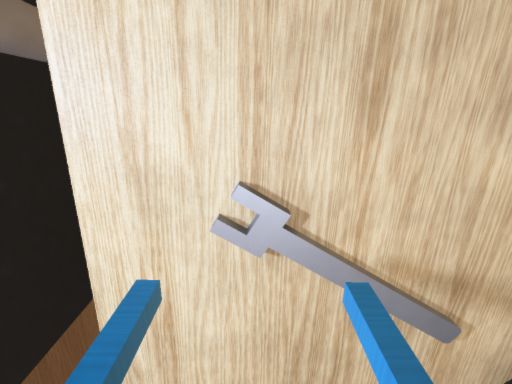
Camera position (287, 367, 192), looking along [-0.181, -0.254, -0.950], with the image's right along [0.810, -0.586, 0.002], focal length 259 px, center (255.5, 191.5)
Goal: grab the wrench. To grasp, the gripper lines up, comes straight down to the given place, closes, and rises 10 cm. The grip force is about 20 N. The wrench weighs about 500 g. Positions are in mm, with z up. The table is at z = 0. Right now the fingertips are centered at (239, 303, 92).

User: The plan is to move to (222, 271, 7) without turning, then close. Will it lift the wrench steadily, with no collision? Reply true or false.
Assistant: false

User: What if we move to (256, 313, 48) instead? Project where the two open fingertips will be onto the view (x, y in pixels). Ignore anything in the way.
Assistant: (197, 213) and (335, 215)

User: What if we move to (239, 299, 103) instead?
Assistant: (160, 310) and (355, 312)
